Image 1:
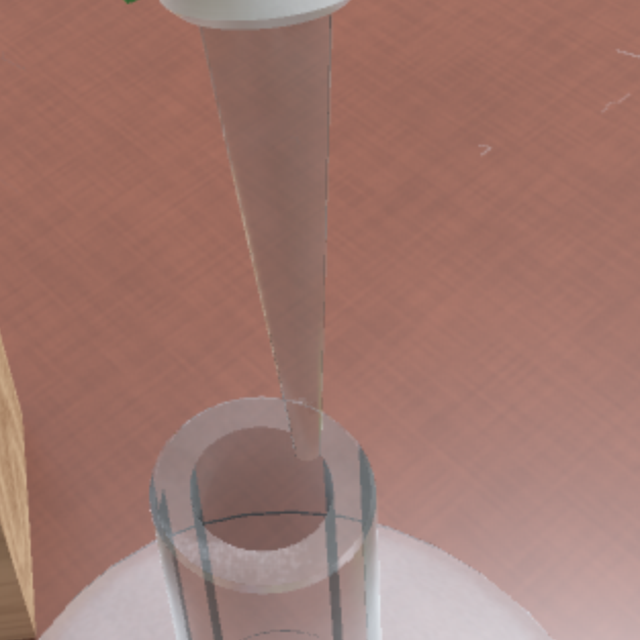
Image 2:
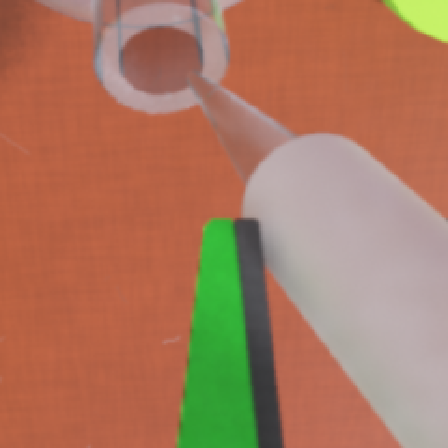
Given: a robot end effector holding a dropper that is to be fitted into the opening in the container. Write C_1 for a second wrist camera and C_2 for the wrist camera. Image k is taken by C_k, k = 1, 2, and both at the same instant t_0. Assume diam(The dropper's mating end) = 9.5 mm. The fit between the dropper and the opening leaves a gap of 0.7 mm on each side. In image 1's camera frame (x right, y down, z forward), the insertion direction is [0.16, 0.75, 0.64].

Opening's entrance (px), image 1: (261, 487)
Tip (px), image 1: (308, 453)
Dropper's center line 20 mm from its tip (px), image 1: (284, 218)
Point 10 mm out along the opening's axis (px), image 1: (252, 409)
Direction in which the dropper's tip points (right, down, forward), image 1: [0.14, 0.94, 0.32]
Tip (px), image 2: (193, 77)
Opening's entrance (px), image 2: (161, 61)
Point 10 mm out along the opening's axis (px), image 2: (166, 110)
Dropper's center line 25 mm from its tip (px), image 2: (264, 152)
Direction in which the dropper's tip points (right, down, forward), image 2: [-0.22, -0.22, 0.95]
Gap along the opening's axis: 2.0 mm
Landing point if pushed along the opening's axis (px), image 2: (192, 68)
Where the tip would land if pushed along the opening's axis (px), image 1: (309, 468)
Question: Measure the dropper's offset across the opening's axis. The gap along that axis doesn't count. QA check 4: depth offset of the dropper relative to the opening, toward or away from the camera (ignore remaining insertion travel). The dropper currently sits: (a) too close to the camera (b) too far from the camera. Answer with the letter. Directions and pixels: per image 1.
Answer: b
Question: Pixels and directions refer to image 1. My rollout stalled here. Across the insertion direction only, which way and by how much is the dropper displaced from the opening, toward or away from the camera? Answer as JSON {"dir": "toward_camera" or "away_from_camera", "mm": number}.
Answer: {"dir": "away_from_camera", "mm": 1.4}
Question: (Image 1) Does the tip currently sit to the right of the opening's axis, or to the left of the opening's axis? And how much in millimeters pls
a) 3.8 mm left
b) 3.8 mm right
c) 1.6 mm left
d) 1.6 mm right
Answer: b
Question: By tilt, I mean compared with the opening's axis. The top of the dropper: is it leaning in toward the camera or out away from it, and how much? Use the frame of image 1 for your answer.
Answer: Out away from the camera, 21 degrees
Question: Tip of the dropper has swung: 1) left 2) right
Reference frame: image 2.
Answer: 1
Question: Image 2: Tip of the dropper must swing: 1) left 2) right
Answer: 2
